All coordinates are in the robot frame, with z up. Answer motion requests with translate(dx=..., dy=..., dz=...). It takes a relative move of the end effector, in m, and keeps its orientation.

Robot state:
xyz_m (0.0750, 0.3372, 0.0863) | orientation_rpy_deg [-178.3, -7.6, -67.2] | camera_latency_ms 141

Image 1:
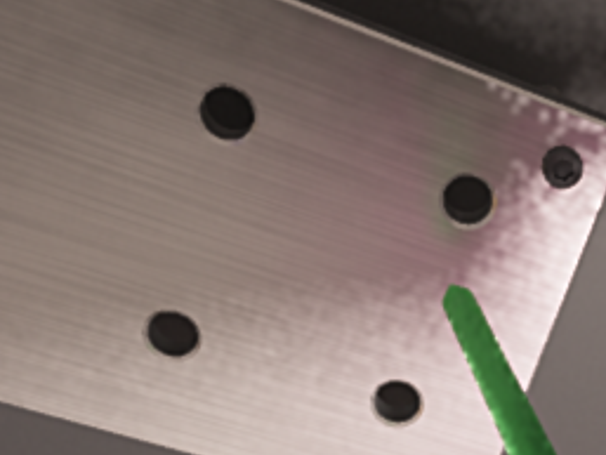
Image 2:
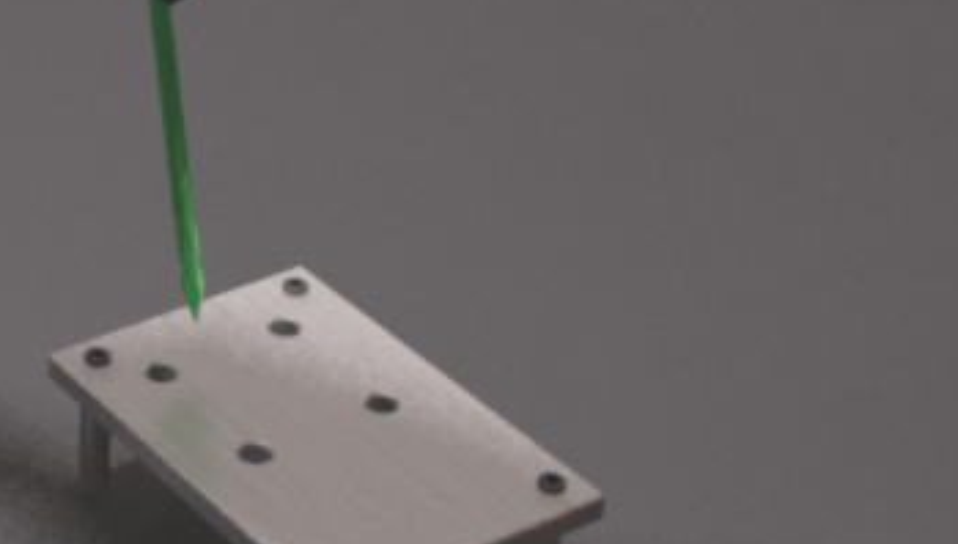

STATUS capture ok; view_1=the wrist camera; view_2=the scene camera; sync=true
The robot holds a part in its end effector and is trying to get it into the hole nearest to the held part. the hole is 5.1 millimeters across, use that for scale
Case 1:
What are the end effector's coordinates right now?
(0.0750, 0.3372, 0.0863)
